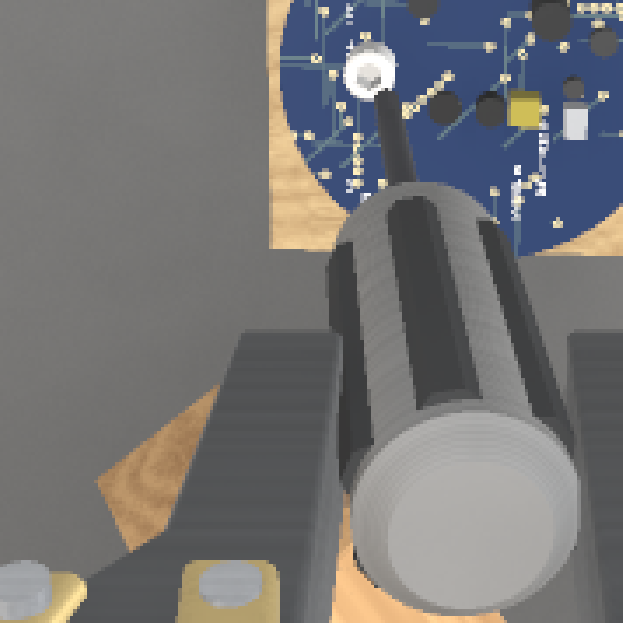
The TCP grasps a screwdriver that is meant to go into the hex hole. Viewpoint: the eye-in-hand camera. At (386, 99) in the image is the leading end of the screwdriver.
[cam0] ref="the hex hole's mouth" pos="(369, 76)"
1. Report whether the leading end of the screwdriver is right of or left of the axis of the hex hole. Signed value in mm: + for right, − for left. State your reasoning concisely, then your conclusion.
Tip at (386, 99), hex hole at (369, 76)
Gap along the axis ≈ 11.3 mm
Pushed straight in, it lands at (390, 76)
Its miss has a component of 20.8 px right
Scale that way ≈ 6.31 px/mm
Offset = 20.8 / 6.31 = 3.3 mm
Answer: +3.3
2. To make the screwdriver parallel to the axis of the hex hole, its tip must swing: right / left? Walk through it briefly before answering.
Tip at (386, 99)
50 mm back along its center line: (412, 234)
If it were straight, that would be at (365, 231)
The difference has a component of 47.3 px right
At about 8.21 px/mm, that's 47.3 / 8.21 = 5.8 mm
Its rear end leans asin(5.8 / 50) = 7° that way, so its tip points left
Answer: Right
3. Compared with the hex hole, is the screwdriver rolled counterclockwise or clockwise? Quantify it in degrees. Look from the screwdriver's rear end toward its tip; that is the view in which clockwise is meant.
Unclear from this view: probably between 3° clockwise and 31° counterclockwise. I'd look again from closer, or from another side.
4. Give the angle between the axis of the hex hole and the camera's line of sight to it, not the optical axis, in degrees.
18°
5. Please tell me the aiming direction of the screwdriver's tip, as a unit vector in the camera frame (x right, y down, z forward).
[-0.10, -0.27, 0.96]
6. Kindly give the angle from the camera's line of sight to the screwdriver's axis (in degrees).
20°
